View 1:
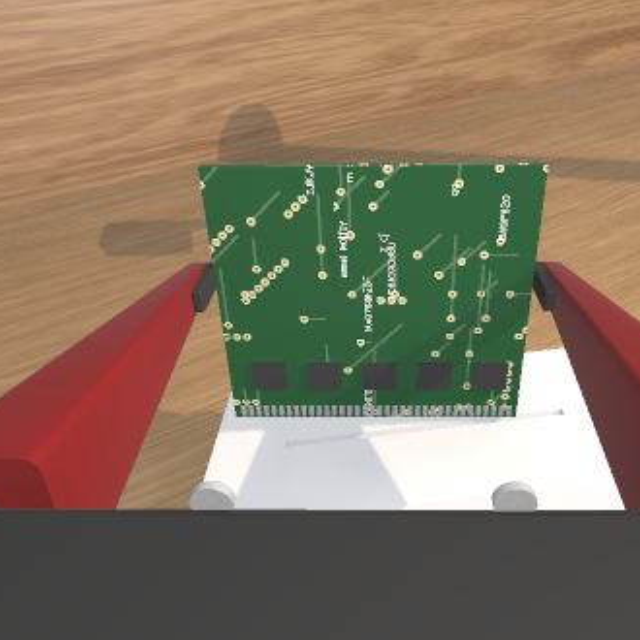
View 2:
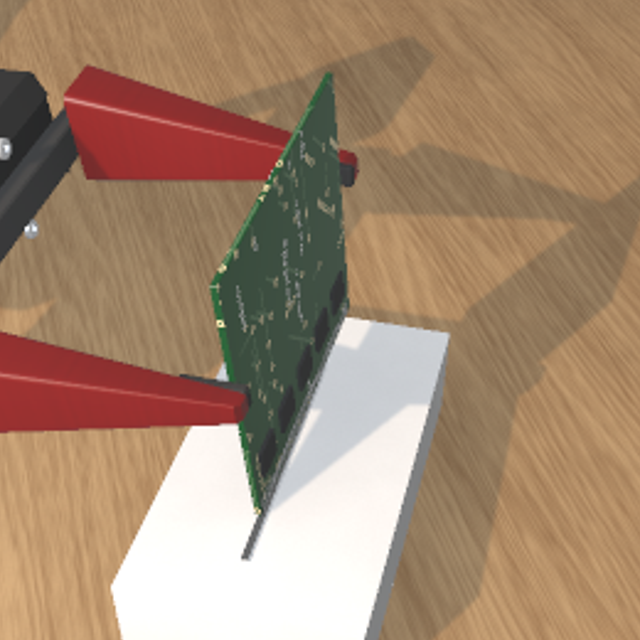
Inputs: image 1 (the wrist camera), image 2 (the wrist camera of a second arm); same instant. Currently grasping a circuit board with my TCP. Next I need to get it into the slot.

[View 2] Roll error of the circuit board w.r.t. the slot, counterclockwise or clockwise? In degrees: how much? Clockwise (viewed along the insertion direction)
clockwise, 3 degrees

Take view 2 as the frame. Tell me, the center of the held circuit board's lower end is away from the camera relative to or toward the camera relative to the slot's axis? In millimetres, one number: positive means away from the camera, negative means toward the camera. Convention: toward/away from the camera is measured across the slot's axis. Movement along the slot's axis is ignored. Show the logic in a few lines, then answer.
View 2: leading end at (306, 403), slot at (289, 450)
View 1: leading end at (375, 415), slot at (423, 428)
Let g be the gap along the axis, d the offset away from view 2's camera, and s the offset to the right in view 2
s ≈ 4.3 mm
In view 2 it looks 11.7 mm out along the axis: 0.73 g + 0.68 d - 0.01 s = 11.7
In view 1 it looks -12.4 mm across the axis (right is positive): -0.95 d - 0.31 s = -12.4
Solving: g = 5.2 mm, d = 11.6 mm
Final answer: +11.6

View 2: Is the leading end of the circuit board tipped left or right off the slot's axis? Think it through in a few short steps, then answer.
Leading end at (306, 403)
50 mm back along its center line: (286, 242)
If it were straight, that would be at (305, 230)
The difference has a component of 19.3 px left
At about 4.58 px/mm, that's 19.3 / 4.58 = 4.2 mm
Its top leans asin(4.2 / 50) = 5° that way, so its leading end points right
Final answer: right

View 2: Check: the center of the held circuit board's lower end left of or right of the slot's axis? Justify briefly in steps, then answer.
Leading end at (306, 403), slot at (289, 450)
Gap along the axis ≈ 5.2 mm
Pushed straight in, it lands at (306, 419)
Its miss has a component of 17.1 px right
Scale that way ≈ 3.93 px/mm
Offset = 17.1 / 3.93 = 4.4 mm
Final answer: right

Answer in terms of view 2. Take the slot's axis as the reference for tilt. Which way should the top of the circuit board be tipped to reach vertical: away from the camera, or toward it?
away
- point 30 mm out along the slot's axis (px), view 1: (413, 330)
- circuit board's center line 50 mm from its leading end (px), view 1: (373, 243)
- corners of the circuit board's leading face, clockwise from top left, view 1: (243, 413), (508, 413), (509, 417), (241, 417)
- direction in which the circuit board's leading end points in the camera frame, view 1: [0.01, 0.88, 0.48]
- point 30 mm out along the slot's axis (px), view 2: (287, 354)
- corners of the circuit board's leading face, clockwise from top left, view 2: (342, 311), (348, 312), (263, 511), (257, 509)
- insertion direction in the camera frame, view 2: [0.00, 0.68, 0.74]
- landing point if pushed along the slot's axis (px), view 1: (377, 430)

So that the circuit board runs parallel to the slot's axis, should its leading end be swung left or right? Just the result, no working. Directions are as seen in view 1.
right
